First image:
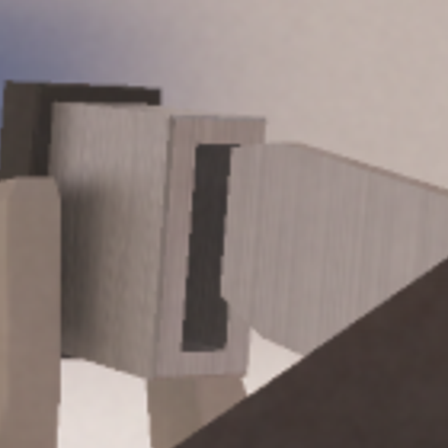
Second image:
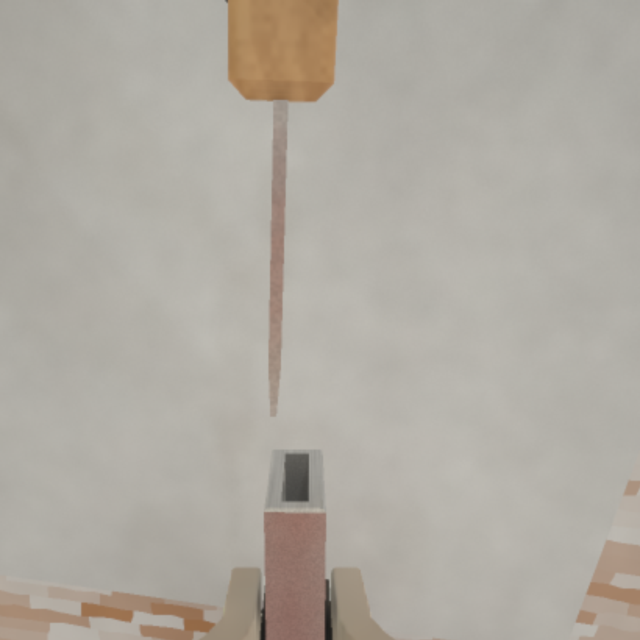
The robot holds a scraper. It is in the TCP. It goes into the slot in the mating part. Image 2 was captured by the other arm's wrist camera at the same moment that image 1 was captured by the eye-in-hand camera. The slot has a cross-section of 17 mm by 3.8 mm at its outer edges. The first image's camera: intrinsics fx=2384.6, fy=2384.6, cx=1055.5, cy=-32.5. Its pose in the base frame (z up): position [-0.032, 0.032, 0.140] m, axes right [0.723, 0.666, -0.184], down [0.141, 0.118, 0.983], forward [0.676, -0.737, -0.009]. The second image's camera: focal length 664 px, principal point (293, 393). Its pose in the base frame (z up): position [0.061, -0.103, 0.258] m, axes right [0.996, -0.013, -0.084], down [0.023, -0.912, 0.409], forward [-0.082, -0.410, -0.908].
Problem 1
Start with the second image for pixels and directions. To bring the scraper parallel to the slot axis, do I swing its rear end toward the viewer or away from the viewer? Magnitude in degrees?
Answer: 6° away
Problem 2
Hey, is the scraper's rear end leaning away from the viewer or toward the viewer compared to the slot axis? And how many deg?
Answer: 6° toward
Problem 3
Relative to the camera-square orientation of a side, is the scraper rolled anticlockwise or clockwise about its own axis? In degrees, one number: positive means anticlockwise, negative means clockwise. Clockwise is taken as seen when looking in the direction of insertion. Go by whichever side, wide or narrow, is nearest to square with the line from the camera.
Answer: 0
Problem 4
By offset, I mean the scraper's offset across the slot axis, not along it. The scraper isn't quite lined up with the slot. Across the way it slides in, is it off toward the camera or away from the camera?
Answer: away
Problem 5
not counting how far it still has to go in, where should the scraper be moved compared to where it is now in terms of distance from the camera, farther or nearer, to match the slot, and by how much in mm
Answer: nearer, 3.1 mm
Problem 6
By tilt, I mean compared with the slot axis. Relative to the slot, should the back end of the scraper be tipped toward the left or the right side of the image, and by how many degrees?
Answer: Toward the left side, 2 degrees
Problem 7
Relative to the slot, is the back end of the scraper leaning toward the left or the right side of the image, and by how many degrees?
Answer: Toward the right side, 2 degrees
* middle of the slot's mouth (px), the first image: (211, 247)
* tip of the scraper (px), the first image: (231, 220)
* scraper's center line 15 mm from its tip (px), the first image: (324, 256)
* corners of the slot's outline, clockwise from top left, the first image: (196, 143), (240, 144), (225, 350), (180, 352)
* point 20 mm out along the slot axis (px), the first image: (323, 270)
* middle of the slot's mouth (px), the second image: (296, 475)
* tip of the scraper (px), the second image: (273, 400)
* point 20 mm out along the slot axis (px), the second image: (295, 343)
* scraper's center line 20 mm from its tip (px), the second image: (276, 265)
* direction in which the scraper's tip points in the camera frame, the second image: [-0.03, 0.92, 0.39]
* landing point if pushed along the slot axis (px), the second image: (274, 467)
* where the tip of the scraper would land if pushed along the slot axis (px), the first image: (173, 210)
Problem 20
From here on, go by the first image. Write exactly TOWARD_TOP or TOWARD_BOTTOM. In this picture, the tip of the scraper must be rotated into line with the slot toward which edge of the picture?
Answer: TOWARD_BOTTOM
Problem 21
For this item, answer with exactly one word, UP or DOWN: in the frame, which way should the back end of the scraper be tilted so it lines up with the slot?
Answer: UP
